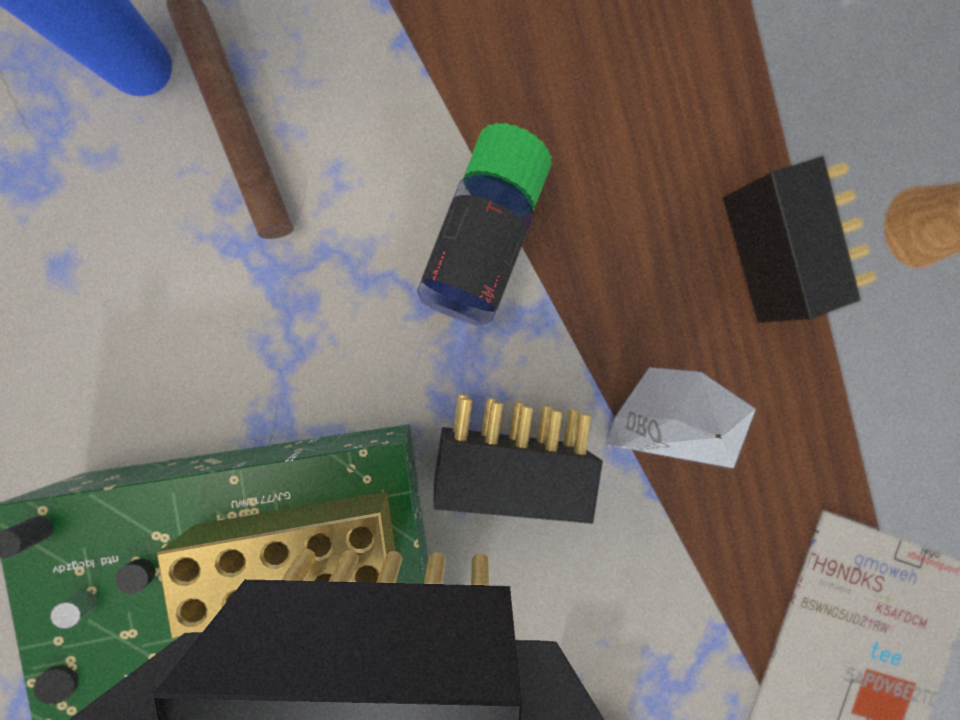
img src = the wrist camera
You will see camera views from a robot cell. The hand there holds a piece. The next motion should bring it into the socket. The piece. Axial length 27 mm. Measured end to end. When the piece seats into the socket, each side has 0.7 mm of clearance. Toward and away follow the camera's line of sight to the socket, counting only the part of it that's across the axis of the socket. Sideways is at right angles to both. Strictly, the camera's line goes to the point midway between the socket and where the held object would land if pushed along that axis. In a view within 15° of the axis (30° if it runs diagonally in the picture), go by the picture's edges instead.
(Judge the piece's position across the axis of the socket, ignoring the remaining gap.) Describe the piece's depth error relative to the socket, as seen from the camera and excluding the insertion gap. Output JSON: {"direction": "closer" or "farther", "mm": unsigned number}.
{"direction": "closer", "mm": 9}
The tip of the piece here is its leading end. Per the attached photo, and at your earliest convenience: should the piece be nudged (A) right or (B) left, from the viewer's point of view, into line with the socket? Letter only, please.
B
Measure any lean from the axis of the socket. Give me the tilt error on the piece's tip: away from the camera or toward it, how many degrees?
Toward the camera, 11.6°
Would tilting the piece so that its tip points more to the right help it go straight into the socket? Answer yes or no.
no
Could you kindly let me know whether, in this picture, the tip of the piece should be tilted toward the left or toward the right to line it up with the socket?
The tip should be tilted toward the left.
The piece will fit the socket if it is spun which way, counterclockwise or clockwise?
counterclockwise
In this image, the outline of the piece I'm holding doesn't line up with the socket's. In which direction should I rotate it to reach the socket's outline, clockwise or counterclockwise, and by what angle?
Counterclockwise, 8.3°.
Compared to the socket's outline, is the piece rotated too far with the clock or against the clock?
with
